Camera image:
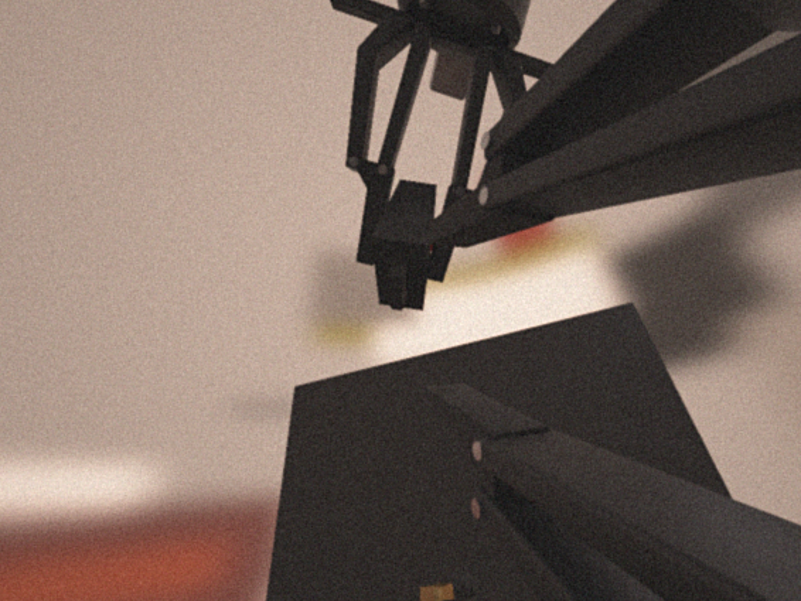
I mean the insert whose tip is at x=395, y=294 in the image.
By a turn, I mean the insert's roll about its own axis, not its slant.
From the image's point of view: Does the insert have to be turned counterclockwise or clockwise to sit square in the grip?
clockwise
